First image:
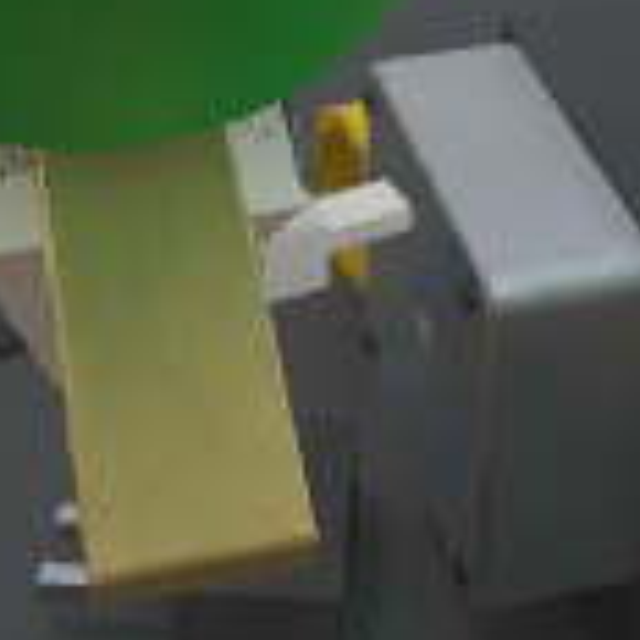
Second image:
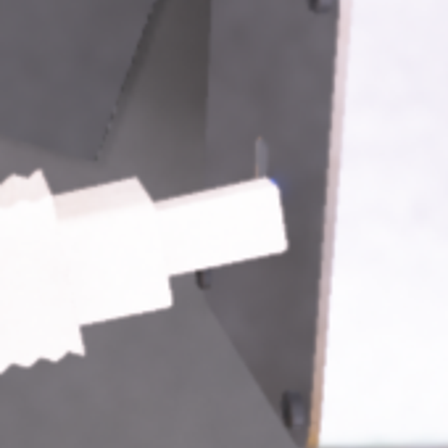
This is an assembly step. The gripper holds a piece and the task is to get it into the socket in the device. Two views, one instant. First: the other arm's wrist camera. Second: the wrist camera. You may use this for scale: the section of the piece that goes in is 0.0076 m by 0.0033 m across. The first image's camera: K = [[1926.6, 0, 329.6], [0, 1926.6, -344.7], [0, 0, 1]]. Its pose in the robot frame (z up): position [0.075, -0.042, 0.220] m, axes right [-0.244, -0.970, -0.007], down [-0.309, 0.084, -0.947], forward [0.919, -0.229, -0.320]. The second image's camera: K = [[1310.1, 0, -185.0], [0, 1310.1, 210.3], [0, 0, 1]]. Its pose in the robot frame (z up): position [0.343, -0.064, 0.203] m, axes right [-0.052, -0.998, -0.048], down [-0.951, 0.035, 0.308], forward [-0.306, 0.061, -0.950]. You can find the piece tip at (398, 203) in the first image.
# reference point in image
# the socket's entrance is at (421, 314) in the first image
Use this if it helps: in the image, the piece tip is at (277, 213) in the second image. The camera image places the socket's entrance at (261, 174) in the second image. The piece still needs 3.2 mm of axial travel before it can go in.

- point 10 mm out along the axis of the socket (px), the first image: (353, 326)
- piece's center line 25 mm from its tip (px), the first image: (232, 251)
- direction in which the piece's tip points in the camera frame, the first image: [0.90, -0.14, 0.40]
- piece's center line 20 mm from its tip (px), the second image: (98, 252)
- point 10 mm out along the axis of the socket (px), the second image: (179, 177)
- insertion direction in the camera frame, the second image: [1.00, -0.03, -0.06]
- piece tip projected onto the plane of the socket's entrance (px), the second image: (306, 212)
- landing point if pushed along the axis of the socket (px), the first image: (420, 200)

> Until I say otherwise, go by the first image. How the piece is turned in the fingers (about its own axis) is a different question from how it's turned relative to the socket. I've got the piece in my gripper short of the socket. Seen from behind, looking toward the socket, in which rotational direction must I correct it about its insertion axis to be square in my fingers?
Clockwise

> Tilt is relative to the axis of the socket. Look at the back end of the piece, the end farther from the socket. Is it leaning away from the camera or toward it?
Toward it

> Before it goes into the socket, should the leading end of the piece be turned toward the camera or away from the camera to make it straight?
toward

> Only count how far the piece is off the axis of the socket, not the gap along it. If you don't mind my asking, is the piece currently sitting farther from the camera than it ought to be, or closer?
closer

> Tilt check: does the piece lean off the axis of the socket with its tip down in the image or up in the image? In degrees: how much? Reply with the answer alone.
7 degrees up

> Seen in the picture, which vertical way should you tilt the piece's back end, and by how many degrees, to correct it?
Up, 7°

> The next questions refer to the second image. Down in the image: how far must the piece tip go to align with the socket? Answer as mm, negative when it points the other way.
-4.6

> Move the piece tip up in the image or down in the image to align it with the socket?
up
